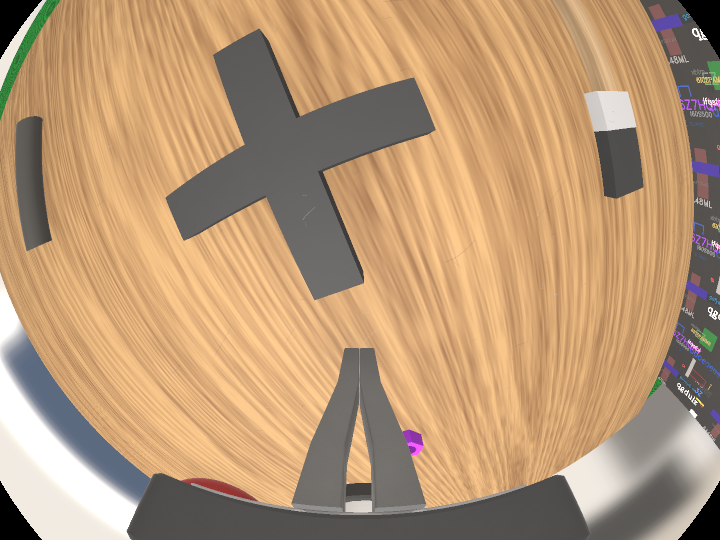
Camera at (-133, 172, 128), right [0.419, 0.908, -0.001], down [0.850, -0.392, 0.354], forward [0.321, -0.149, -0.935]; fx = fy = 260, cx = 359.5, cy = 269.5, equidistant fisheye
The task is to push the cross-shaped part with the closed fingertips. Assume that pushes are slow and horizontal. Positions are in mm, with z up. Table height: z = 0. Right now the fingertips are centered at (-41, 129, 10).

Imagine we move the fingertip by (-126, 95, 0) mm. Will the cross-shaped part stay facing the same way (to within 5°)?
No.
